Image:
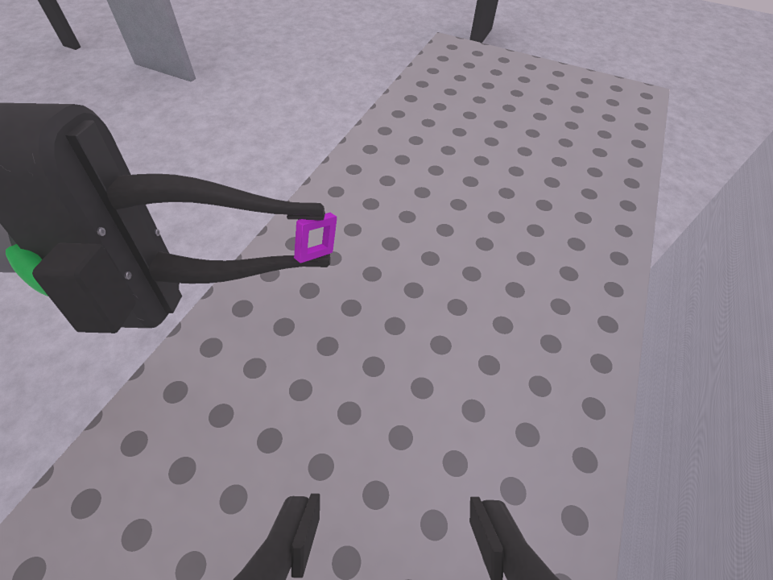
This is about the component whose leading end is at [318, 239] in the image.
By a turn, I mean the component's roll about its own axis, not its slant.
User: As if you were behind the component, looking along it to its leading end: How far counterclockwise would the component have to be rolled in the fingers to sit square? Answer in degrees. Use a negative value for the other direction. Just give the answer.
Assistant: -15
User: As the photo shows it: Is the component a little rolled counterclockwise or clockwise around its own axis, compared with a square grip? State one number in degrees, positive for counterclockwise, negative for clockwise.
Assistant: -15
